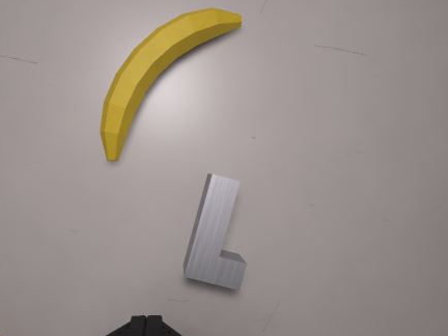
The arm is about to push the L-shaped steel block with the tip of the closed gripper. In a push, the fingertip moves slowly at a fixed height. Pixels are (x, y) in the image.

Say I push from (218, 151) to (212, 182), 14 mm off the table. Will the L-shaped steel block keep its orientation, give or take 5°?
Yes
